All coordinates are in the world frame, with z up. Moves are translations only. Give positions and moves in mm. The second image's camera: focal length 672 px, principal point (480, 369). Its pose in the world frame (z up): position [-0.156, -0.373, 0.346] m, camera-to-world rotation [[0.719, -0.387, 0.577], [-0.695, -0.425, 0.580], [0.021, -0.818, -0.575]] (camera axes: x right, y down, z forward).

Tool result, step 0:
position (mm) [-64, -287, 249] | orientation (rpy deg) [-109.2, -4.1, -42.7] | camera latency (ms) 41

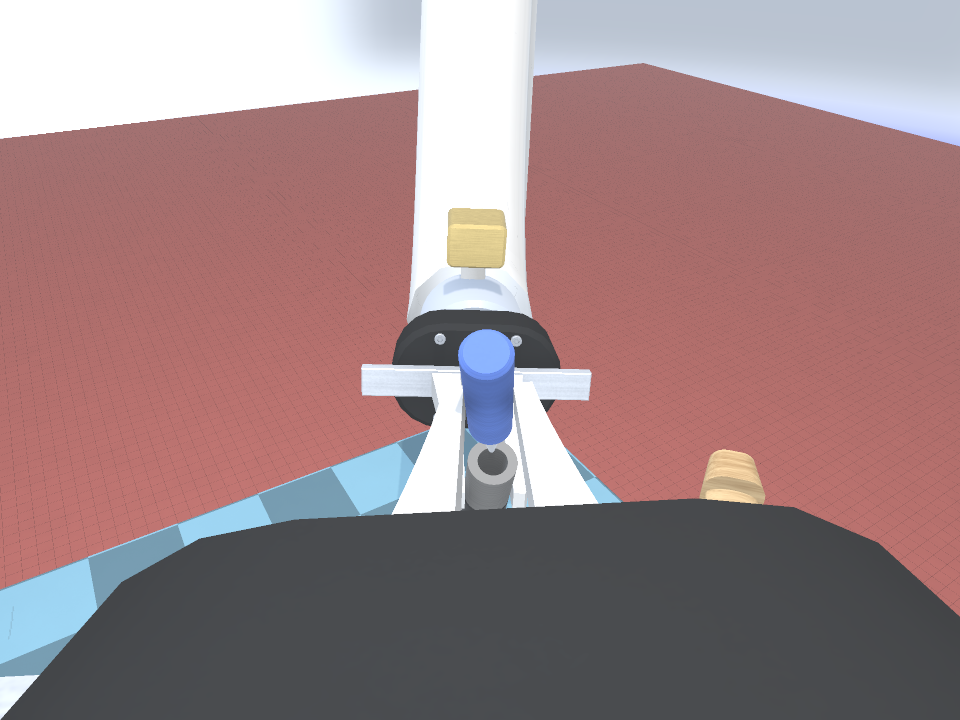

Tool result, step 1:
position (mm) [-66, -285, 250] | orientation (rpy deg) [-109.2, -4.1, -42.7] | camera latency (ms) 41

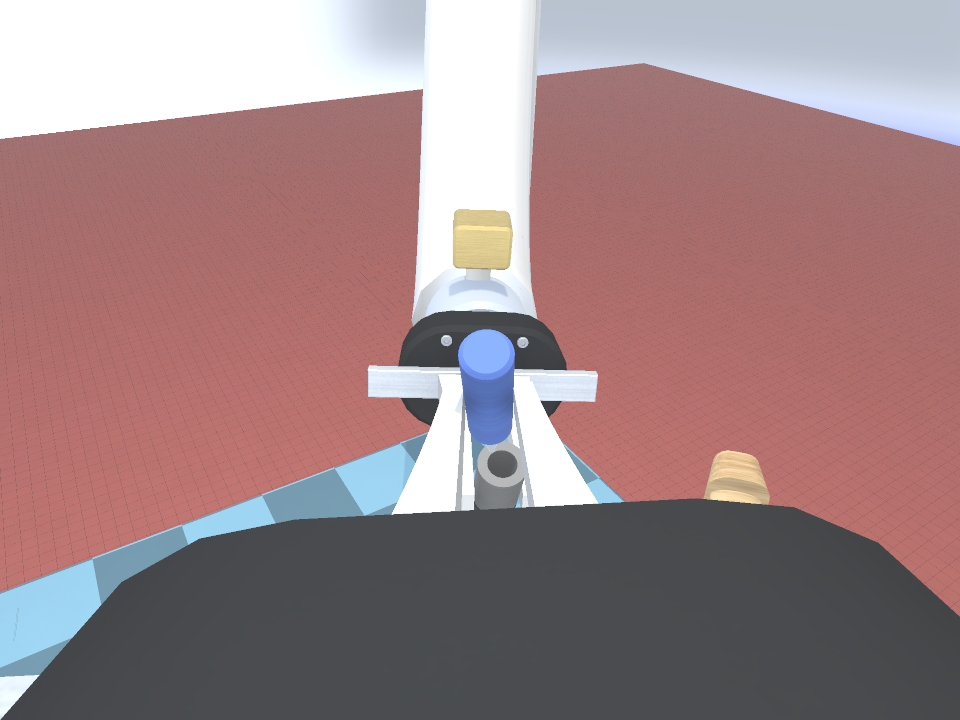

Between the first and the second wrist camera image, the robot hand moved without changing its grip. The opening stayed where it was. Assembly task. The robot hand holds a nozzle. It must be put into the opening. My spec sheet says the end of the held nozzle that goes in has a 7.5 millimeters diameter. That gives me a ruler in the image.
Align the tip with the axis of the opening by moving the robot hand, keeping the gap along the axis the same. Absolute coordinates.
[-62, -287, 250]
